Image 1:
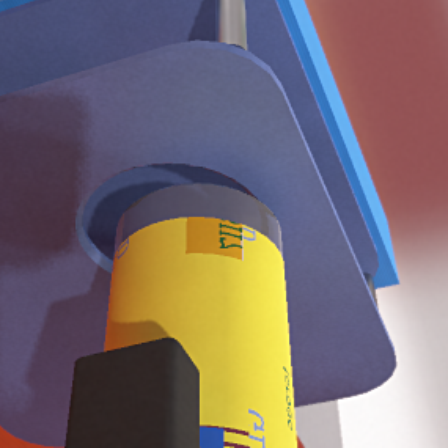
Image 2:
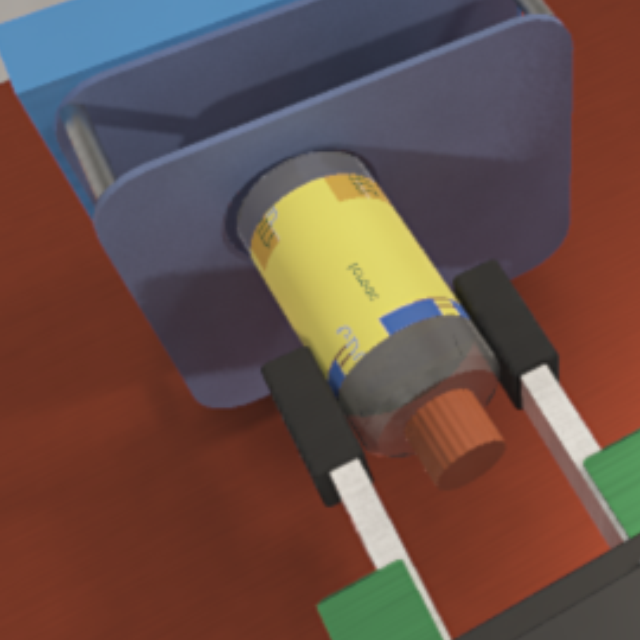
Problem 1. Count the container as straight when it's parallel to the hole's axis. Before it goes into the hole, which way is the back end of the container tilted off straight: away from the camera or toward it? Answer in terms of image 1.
The back end is tilted 3° away from the camera.
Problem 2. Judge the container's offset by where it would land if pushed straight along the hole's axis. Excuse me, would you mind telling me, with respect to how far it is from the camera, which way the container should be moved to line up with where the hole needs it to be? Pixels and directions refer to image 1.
Farther from the camera
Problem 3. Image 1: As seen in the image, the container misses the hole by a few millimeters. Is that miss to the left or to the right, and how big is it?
To the right, 5 mm
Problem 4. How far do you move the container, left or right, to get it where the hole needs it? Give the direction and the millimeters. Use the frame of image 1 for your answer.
5 mm left
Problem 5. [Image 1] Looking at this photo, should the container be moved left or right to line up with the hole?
It should be moved left.
